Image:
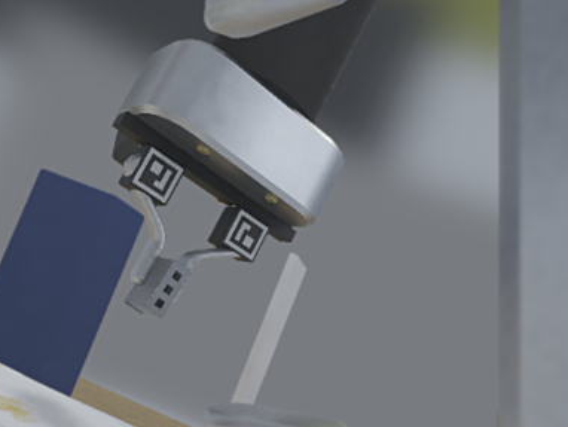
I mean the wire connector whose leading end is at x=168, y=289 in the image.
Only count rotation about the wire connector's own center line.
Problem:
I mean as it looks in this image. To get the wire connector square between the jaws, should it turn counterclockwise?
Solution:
Yes
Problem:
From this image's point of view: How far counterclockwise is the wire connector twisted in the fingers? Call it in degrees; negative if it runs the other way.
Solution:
-5
